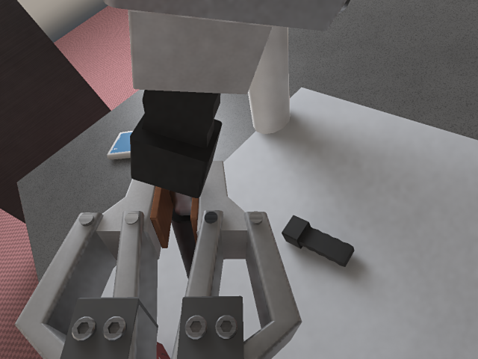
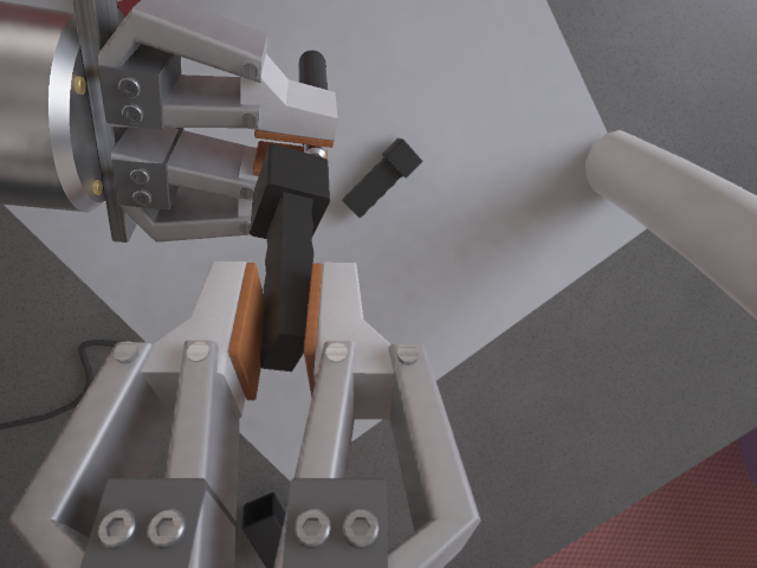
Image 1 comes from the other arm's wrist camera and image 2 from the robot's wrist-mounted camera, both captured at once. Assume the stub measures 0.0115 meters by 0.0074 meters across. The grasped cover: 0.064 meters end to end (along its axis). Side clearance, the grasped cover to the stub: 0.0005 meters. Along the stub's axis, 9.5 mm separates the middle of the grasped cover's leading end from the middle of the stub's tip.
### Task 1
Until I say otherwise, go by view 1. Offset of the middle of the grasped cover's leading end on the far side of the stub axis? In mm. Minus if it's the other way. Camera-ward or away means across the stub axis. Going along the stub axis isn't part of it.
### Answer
-8.1
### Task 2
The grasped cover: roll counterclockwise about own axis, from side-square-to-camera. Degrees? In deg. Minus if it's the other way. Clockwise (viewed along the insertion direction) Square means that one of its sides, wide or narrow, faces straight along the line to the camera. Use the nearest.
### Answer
-13.0
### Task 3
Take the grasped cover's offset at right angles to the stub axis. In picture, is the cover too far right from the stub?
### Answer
No
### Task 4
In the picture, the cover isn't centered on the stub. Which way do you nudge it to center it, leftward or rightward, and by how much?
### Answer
Rightward, 1.6 mm
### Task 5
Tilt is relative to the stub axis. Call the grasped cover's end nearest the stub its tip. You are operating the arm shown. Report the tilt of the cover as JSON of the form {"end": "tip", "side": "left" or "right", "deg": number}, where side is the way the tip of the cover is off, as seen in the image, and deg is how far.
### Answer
{"end": "tip", "side": "left", "deg": 12.9}
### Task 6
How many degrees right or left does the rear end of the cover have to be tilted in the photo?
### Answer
12.9° left.
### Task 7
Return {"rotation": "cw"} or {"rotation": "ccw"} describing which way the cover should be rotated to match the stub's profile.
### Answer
{"rotation": "ccw"}
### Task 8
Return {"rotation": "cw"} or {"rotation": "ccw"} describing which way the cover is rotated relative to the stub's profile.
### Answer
{"rotation": "cw"}
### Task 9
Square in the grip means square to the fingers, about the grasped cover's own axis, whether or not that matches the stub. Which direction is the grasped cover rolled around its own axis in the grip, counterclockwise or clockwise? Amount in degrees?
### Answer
22.7 degrees clockwise
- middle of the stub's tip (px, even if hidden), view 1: [178, 167]
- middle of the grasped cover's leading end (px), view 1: [174, 168]
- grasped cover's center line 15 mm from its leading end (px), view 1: [178, 136]
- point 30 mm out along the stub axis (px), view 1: [165, 104]
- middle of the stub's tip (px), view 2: [315, 165]
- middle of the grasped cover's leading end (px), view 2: [289, 177]
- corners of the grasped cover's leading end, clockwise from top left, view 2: [269, 142], [329, 158], [307, 208], [252, 195]
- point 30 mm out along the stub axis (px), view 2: [316, 212]
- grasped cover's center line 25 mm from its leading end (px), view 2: [288, 235]
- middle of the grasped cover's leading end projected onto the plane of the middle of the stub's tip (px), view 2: [290, 163]
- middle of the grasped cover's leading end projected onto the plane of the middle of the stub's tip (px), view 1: [177, 185]
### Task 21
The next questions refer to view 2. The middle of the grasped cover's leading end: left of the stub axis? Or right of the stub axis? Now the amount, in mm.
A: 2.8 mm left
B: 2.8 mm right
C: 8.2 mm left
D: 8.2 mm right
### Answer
C
